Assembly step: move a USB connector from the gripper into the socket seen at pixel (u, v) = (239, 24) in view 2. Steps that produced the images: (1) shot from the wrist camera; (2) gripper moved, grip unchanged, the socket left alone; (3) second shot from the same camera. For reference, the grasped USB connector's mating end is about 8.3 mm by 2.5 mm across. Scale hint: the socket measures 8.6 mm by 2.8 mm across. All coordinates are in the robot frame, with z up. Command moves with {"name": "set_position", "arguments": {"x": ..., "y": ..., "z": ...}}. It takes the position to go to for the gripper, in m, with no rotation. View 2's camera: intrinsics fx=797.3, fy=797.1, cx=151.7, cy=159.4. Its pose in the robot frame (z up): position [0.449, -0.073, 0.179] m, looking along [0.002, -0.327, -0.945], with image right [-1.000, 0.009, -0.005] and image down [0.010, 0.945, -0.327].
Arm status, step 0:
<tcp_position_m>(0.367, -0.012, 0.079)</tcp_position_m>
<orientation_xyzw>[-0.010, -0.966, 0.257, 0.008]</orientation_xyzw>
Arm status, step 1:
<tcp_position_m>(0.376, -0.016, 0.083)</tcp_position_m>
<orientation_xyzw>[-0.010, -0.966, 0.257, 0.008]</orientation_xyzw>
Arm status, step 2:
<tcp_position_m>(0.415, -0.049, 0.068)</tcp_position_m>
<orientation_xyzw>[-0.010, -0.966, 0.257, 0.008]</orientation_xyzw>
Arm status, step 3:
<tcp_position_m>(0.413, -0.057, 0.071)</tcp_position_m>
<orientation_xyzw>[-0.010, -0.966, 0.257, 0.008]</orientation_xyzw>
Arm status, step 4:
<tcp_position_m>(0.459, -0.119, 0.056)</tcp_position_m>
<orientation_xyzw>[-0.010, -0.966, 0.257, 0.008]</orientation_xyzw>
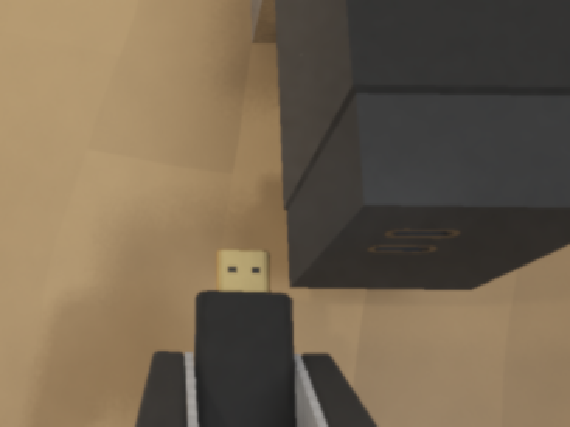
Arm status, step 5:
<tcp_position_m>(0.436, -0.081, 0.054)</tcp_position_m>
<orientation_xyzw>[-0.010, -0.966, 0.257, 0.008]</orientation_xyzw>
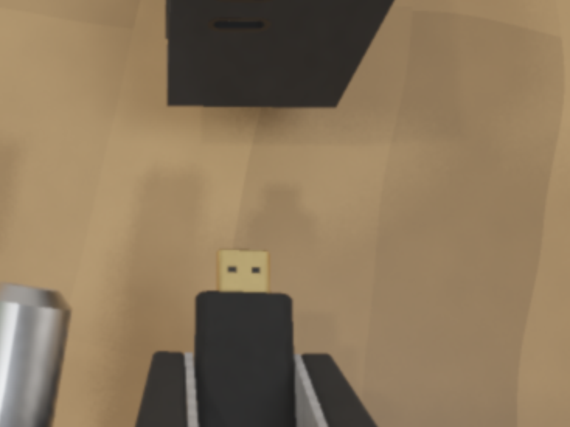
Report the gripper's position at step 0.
(0.367, -0.012, 0.079)

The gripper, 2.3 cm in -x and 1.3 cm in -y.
{"name": "set_position", "arguments": {"x": 0.413, "y": -0.094, "z": 0.054}}

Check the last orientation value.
[-0.010, -0.966, 0.257, 0.008]
